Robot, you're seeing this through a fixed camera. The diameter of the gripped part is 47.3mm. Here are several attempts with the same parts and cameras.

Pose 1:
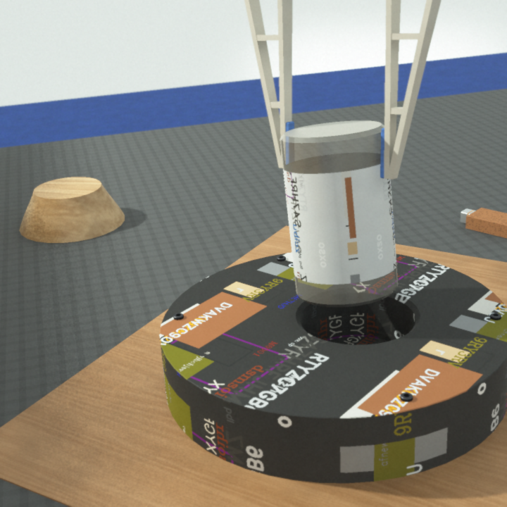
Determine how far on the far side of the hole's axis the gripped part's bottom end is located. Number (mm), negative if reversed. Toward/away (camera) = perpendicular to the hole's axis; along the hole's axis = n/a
2.4

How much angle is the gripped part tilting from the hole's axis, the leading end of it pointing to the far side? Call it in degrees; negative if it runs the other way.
-7

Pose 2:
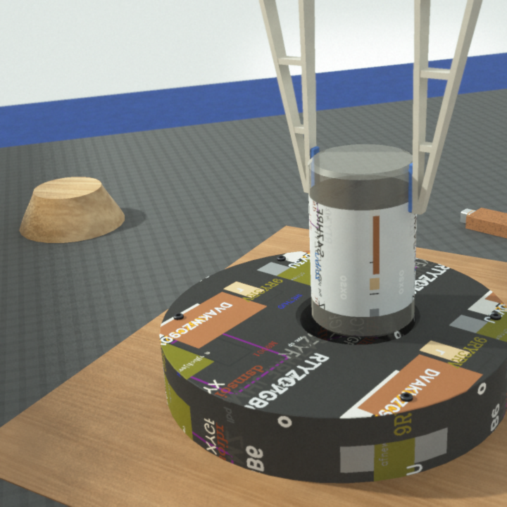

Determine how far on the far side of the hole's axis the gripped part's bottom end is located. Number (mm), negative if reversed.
-1.5

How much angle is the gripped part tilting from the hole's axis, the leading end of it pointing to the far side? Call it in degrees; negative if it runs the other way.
0

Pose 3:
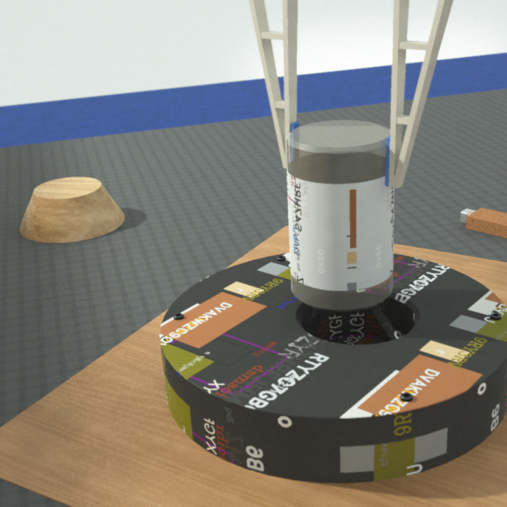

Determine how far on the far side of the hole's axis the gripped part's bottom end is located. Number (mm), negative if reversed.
4.6

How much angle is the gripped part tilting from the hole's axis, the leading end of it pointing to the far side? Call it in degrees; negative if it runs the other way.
0

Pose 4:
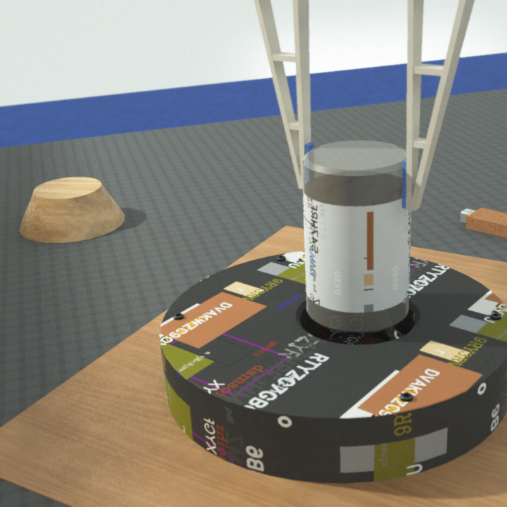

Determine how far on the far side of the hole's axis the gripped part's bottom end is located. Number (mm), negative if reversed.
0.0

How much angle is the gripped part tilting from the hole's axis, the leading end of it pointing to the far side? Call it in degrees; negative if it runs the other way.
0

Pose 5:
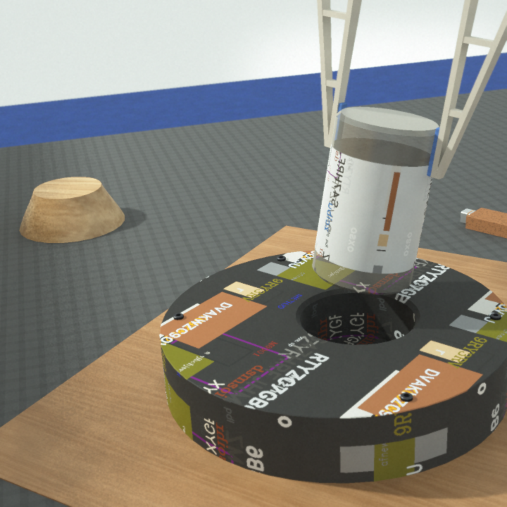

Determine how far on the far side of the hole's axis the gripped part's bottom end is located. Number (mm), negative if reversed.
11.8

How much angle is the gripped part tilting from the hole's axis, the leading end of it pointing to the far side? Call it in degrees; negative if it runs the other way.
-3

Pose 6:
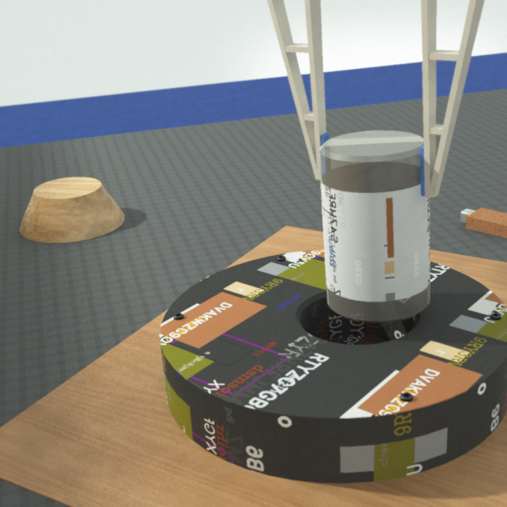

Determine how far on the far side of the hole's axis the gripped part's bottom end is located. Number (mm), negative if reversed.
0.0

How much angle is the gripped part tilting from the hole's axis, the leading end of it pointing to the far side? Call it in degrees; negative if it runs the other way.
-2

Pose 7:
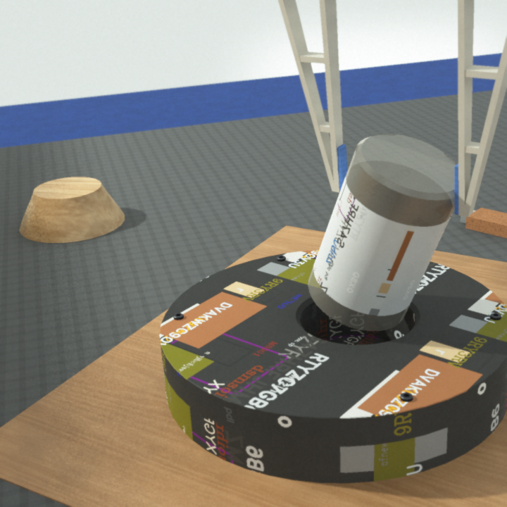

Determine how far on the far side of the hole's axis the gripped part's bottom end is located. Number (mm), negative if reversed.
0.3

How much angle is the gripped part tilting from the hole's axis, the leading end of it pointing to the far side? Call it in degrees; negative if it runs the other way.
13

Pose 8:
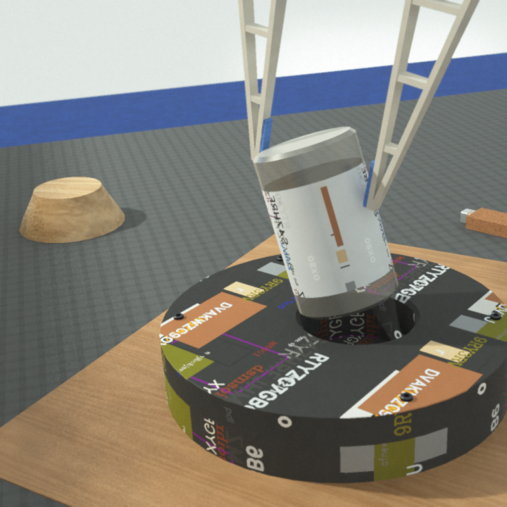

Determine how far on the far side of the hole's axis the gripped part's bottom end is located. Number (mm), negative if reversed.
-3.6

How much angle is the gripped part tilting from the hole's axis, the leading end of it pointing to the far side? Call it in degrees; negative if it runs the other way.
-8
